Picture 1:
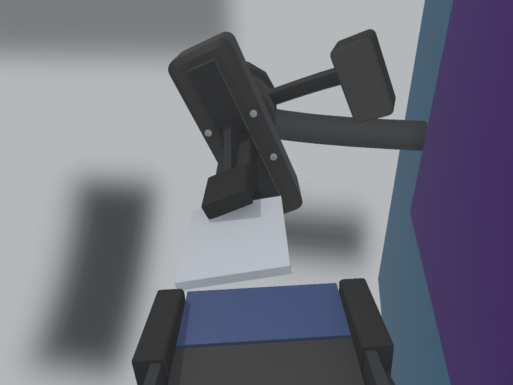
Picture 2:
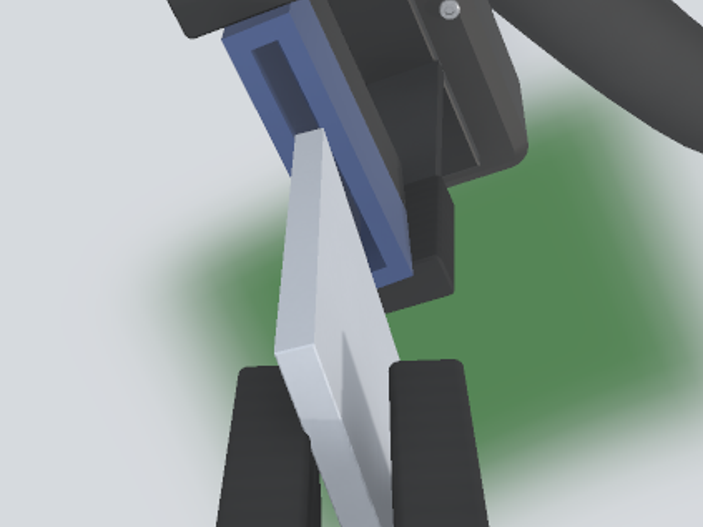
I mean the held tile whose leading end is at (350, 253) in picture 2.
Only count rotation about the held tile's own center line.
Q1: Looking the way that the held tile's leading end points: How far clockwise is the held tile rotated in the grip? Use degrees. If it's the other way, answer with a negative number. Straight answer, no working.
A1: -14
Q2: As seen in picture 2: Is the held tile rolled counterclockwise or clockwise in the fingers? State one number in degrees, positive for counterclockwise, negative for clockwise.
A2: 14
